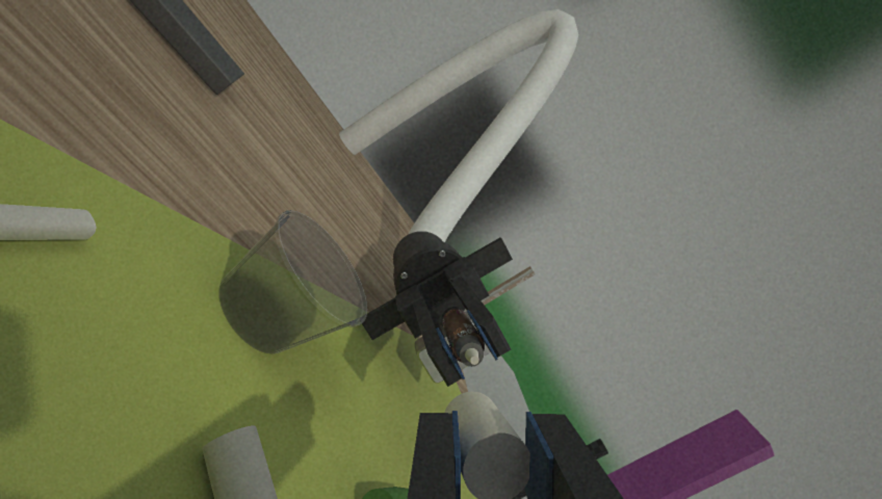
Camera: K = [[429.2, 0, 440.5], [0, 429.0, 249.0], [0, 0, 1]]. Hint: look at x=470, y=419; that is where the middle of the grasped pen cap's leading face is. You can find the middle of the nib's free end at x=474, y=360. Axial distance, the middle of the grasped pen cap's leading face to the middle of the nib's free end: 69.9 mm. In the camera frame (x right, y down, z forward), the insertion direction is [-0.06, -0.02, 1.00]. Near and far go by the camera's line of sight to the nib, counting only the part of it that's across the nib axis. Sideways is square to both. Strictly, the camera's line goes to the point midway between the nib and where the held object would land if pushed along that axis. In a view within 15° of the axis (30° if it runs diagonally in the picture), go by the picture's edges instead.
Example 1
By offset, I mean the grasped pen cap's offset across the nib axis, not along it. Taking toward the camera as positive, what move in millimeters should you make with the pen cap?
-4.7 mm
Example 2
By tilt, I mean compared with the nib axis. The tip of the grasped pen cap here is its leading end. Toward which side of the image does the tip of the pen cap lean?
Left
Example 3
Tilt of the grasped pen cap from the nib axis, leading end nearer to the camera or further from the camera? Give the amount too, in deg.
3° nearer
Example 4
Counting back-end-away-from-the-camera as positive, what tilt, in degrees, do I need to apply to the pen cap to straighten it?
-3 degrees
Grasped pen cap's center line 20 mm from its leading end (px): x=487, y=448
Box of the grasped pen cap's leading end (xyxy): [443, 391, 497, 446]
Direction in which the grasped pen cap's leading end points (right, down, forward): [-0.17, -0.03, 0.99]
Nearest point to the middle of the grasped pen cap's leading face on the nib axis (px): x=504, y=419
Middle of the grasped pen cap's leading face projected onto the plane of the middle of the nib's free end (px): x=451, y=359
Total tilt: 6°
